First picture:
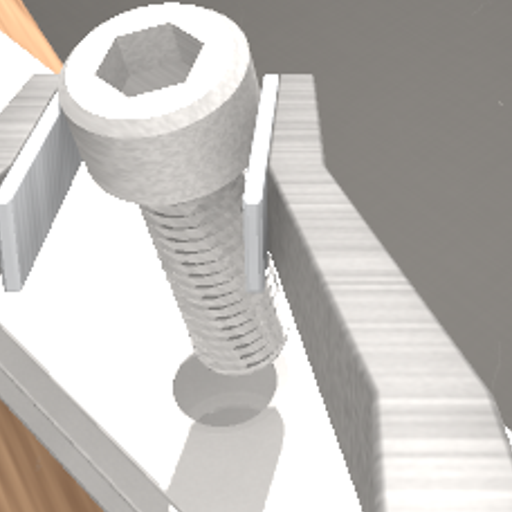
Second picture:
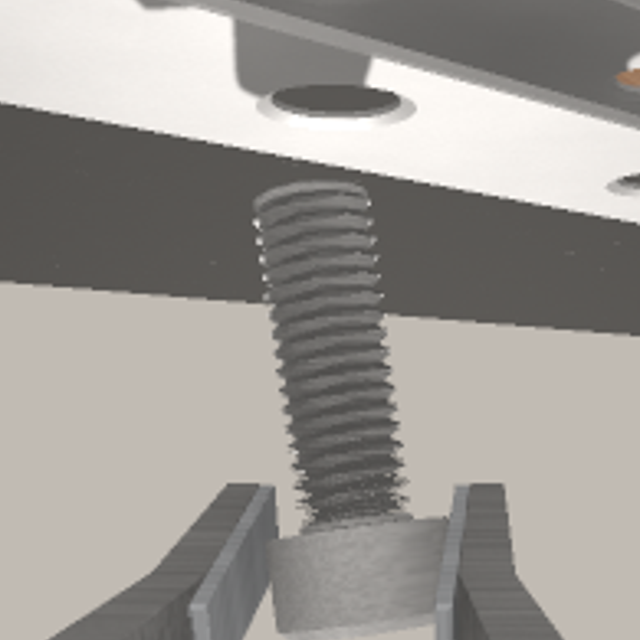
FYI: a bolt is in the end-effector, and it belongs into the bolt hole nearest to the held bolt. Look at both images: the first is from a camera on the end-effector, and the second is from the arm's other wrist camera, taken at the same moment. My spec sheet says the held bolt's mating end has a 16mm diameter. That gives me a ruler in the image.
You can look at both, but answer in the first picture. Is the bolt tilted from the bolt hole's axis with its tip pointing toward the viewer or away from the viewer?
away
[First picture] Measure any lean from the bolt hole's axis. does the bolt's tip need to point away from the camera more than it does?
no
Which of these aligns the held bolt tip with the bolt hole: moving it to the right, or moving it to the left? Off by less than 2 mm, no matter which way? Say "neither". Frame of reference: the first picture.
left
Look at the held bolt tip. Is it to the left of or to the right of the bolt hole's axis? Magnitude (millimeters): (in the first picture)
right, 3.7 mm
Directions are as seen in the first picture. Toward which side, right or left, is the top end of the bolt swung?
left
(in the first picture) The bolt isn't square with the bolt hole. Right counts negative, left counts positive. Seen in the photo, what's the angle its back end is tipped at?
7°
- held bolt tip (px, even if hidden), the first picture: (241, 336)
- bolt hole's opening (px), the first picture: (224, 379)
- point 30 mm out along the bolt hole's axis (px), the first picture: (206, 255)
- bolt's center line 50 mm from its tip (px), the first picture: (167, 111)
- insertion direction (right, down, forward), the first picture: [0.03, 0.75, 0.66]
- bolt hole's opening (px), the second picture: (336, 108)
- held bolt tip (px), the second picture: (310, 196)
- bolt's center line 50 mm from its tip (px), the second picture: (361, 562)
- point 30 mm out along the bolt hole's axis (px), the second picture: (345, 332)
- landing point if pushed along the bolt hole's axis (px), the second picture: (307, 108)
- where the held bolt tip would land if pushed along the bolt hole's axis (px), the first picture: (247, 382)
